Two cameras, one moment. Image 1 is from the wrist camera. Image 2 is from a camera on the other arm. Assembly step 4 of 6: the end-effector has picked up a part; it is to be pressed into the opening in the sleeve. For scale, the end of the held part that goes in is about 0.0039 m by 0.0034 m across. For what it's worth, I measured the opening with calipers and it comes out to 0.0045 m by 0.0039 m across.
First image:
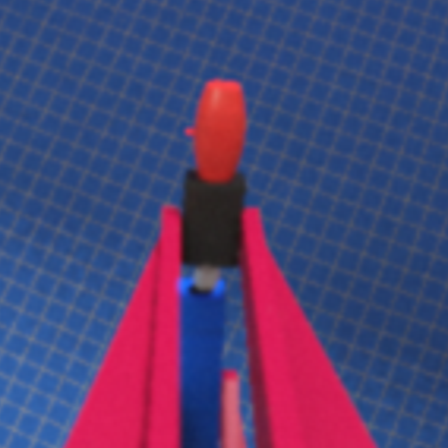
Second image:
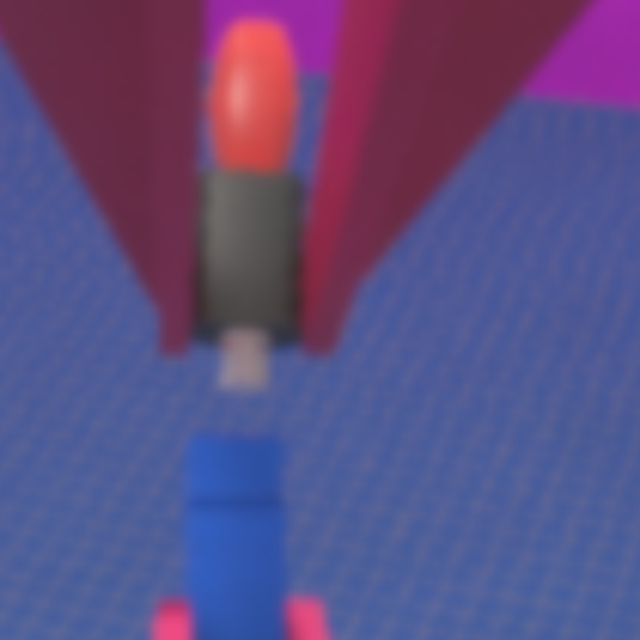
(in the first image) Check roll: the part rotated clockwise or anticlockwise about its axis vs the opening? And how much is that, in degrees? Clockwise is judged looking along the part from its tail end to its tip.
Can't tell exactly from this view: probably between 20 deg clockwise and 41 deg anticlockwise. I'd look again from closer, or from another side.

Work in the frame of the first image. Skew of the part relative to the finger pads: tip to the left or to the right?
Left

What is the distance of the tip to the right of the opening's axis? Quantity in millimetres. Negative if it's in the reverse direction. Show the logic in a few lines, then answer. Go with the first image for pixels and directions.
Tip at [205, 284], opening at [200, 289]
Gap along the axis ≈ 3.6 mm
Pushed straight in, it lands at [205, 304]
Its miss has a component of 5.1 px to the right
Scale that way ≈ 6.16 px/mm
Offset = 5.1 / 6.16 = 0.8 mm
Answer: 0.8

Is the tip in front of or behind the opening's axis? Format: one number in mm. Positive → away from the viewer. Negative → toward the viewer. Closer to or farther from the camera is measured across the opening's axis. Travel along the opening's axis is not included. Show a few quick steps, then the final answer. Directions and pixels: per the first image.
The first image: tip at [205, 284], opening at [200, 289]
The second image: tip at [243, 388], opening at [234, 445]
Let g be the gap along the axis, d the offset away from the first image's camera, and s the offset to the right in the first image
s ≈ 0.8 mm
In the first image it looks 0.8 mm out along the axis: 0.88 g + 0.48 d = 0.8
In the second image it looks 4.8 mm out along the axis: 0.97 g - 0.25 d = 4.8
Solving: g = 3.7 mm, d = -5.0 mm
Answer: -5.0
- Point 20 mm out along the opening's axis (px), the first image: [204, 178]
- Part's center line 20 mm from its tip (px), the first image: [216, 168]
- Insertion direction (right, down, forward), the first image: [-0.01, 0.98, 0.21]
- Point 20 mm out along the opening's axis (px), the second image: [231, 226]
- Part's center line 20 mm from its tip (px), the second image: [251, 169]
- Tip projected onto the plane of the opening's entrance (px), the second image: [244, 429]
